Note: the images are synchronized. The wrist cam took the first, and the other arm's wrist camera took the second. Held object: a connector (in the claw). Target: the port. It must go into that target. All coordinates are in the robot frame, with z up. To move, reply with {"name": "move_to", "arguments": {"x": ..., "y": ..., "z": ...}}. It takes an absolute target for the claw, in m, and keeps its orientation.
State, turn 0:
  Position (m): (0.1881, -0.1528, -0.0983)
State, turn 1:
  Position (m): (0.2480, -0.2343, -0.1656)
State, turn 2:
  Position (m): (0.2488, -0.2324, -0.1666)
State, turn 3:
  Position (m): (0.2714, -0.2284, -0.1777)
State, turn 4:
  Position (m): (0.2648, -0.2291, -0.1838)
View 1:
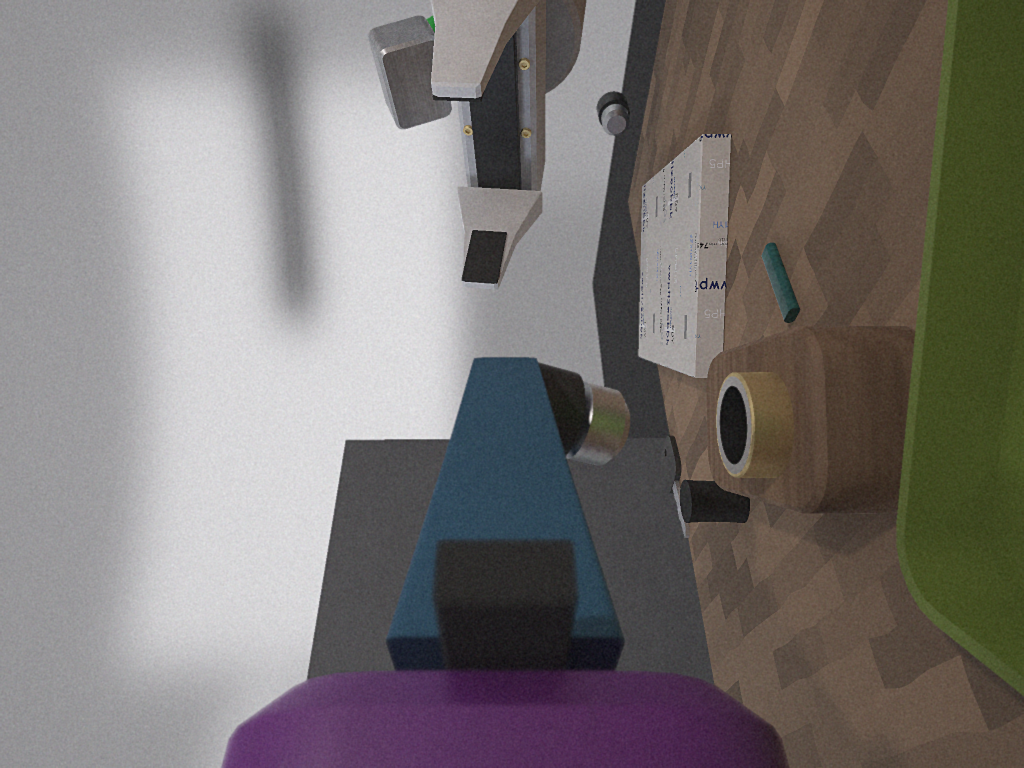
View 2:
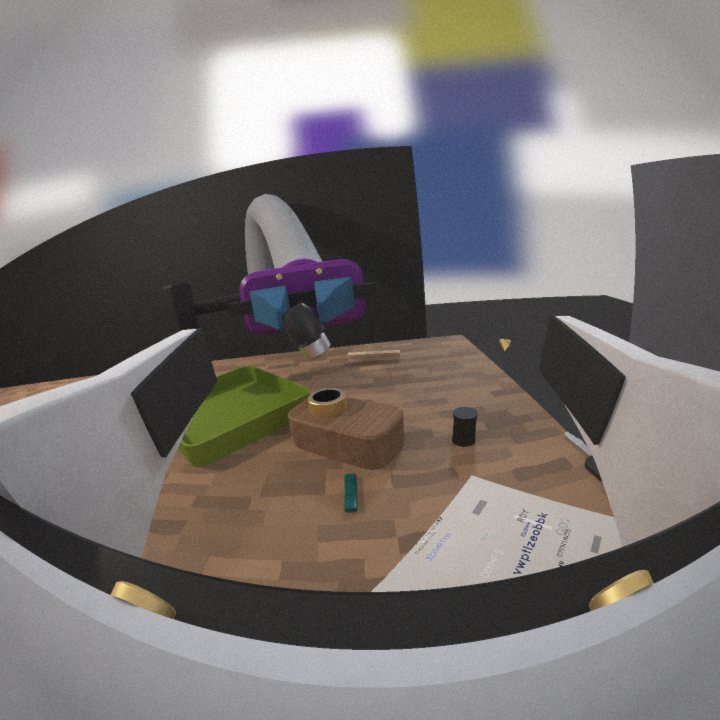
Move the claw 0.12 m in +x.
{"name": "move_to", "arguments": {"x": 0.3848, "y": -0.2291, "z": -0.1838}}
